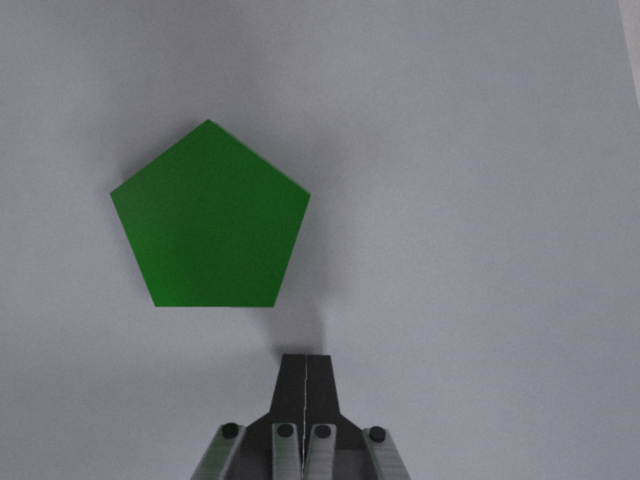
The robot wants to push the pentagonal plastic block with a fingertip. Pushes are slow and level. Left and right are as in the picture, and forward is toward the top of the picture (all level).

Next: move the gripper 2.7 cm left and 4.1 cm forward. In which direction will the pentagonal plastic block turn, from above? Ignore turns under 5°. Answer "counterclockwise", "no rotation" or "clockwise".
no rotation

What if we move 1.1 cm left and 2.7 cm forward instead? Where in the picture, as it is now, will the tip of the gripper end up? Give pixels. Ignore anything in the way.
(274, 304)
